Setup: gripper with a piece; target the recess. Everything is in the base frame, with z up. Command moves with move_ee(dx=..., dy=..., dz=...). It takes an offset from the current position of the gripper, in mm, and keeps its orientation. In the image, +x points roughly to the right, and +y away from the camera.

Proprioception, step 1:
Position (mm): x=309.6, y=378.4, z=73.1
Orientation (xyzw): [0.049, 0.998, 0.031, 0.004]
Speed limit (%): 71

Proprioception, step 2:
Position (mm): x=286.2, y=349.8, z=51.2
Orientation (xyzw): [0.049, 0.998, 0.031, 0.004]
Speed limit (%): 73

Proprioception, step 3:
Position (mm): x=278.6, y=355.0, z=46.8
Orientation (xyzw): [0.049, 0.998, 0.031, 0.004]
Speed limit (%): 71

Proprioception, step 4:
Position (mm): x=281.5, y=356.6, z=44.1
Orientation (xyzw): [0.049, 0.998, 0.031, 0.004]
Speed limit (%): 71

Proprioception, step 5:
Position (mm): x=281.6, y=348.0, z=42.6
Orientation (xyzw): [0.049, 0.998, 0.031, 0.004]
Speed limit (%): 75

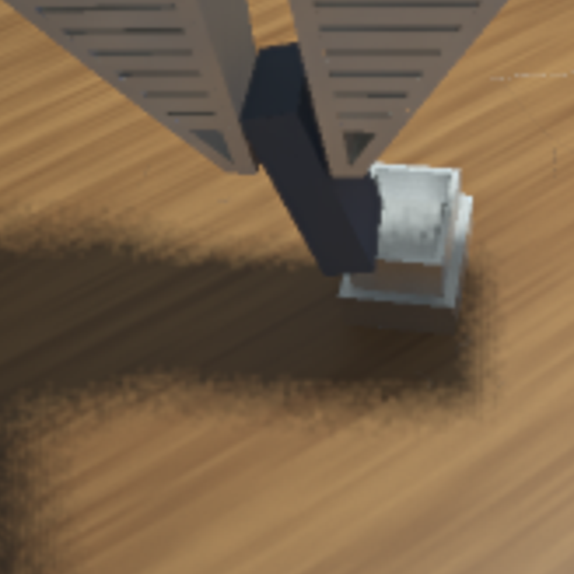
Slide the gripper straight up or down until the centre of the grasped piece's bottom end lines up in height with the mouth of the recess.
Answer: move_ee(dx=0.0, dy=0.0, dz=-3.2)
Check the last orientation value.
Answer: [0.049, 0.998, 0.031, 0.004]
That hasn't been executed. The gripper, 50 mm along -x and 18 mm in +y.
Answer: move_ee(dx=-50.0, dy=18.0, dz=0.0)
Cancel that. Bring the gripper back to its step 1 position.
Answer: move_ee(dx=28.0, dy=30.4, dz=30.5)
